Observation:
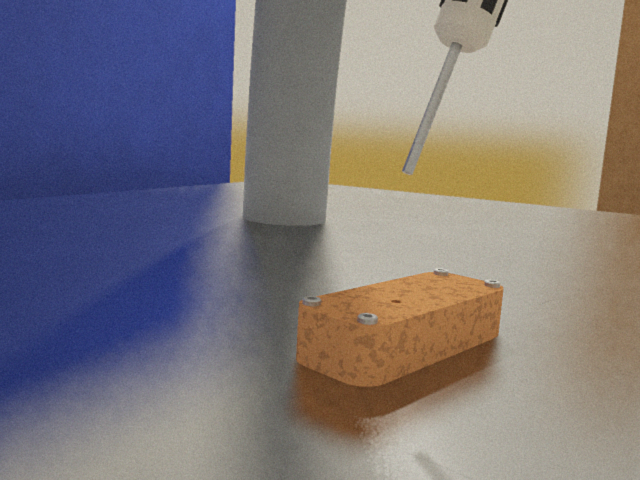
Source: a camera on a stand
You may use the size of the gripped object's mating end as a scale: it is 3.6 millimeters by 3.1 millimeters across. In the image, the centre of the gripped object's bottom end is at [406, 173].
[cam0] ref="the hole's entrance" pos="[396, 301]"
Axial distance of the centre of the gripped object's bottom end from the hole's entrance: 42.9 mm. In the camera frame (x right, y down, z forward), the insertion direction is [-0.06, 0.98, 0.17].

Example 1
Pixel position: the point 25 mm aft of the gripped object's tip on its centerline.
[435, 101]

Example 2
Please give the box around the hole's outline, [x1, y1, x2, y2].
[390, 300, 401, 303]

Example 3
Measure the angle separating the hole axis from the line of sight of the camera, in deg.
75.0°

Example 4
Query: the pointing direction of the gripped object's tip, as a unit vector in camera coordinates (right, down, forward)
[-0.36, 0.93, 0.03]

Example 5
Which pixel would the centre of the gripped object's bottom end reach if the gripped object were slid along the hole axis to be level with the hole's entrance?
[396, 301]

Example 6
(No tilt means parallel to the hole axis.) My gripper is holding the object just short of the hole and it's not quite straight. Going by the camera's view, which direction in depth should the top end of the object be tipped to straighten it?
Toward the camera

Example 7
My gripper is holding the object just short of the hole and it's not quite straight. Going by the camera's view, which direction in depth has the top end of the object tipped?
Away from the camera

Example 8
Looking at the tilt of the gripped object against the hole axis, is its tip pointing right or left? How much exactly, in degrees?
left, 16.6°

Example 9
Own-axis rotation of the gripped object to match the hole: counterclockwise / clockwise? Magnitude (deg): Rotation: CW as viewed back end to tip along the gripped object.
Hard to tell from this view: somewhere between 9.0° clockwise and 33.0° counterclockwise. A closer look or another angle would help.
